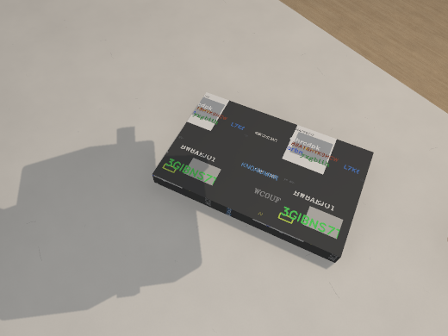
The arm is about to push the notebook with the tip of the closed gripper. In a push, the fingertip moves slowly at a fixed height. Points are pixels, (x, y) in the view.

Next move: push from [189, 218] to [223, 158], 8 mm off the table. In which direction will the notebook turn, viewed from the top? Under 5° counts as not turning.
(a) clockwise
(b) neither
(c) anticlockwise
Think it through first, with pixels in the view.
In the view, it goes mostly up.
The center of mass is at [263, 167].
The push's line passes left of the center of mass.
Pushing up, left of the center of mass, turns it clockwise.
Answer: a
